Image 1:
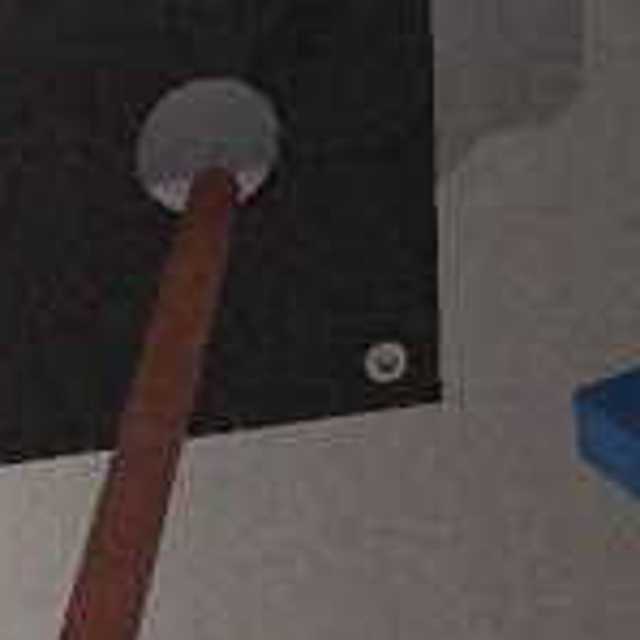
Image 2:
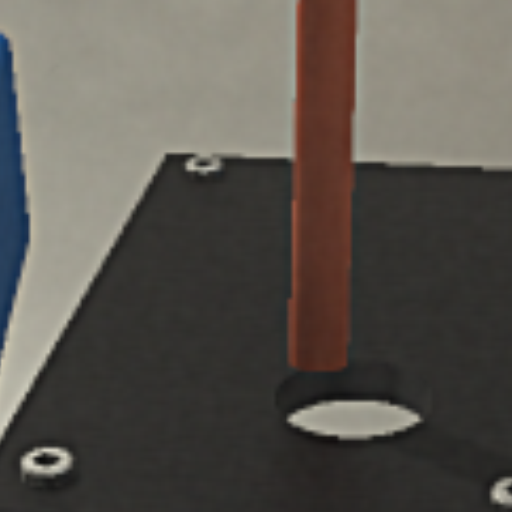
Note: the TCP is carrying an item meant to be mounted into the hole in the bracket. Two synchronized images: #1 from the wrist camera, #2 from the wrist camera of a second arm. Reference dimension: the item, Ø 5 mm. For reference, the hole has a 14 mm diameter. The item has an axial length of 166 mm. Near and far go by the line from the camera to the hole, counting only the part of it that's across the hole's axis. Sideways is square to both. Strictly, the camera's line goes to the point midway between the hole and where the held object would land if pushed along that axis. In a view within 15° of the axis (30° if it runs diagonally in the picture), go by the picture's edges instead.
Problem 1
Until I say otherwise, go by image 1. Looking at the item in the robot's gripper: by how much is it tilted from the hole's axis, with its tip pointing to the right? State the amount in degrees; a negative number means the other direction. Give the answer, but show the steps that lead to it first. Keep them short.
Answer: Tip at [214, 194]
50 mm back along its center line: [168, 368]
If it were straight, that would be at [279, 360]
The difference has a component of 105.5 px to the left
At about 12.78 px/mm, that's 105.5 / 12.78 = 8.3 mm
Its tail end leans asin(8.3 / 50) = 10° that way, so its tip points to the right
Final answer: 10

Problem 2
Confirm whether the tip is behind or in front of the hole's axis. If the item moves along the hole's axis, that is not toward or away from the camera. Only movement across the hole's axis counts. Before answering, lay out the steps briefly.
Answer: Image 1: tip at [214, 194], hole at [209, 153]
Image 2: tip at [318, 362], hole at [354, 397]
Let g be the gap along the axis, d the offset away from image 1's camera, and s the offset to the right in image 1
s ≈ -1.0 mm
In image 1 it looks 3.7 mm out along the axis: 0.27 g + 0.96 d + 0.01 s = 3.7
In image 2 it looks 2.9 mm out along the axis: 0.88 g - 0.08 d - 0.47 s = 2.9
Solving: g = 3.0 mm, d = 3.0 mm
Final answer: behind
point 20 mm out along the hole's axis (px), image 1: [232, 209]
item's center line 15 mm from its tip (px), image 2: [322, 192]
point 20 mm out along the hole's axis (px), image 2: [353, 182]
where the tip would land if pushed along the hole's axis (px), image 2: [318, 394]
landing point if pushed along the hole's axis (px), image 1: [211, 185]
